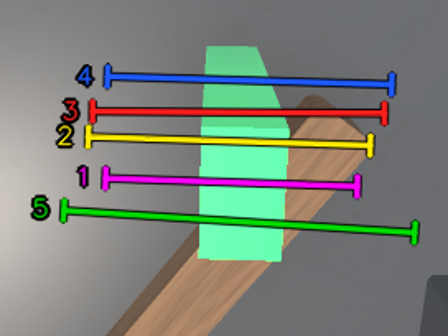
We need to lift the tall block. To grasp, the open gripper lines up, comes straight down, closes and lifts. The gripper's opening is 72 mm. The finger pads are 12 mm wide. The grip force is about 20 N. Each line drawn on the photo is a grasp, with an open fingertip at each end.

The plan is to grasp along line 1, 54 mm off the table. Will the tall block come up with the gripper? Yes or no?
Yes
